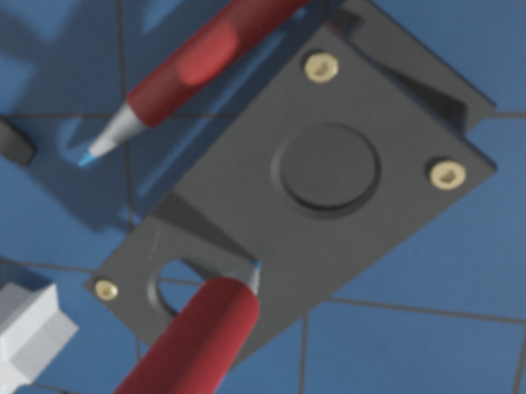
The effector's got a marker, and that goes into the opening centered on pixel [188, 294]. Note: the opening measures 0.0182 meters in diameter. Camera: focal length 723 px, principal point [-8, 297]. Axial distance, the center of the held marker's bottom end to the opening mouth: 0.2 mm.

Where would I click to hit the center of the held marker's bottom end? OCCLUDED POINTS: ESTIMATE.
[256, 262]

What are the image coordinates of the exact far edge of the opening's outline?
[172, 321]

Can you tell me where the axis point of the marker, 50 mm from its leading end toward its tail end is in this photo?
[192, 353]

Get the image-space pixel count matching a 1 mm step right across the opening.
4.2

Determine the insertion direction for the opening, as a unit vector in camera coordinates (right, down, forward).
[0.51, -0.45, 0.73]

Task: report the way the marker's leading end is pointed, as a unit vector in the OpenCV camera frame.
[0.51, -0.35, 0.78]

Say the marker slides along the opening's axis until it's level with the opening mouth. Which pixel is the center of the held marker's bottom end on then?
[257, 262]

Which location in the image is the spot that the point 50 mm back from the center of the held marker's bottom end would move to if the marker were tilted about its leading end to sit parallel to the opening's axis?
[189, 380]

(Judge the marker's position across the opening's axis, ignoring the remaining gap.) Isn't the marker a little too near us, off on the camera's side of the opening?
Yes

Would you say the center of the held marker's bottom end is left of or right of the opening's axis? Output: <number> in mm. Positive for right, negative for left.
+9.2

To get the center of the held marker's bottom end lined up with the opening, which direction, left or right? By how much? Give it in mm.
left, 9.2 mm

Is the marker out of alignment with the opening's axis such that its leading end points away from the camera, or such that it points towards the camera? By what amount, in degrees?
away, 6 degrees

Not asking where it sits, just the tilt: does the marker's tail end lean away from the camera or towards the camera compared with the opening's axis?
towards
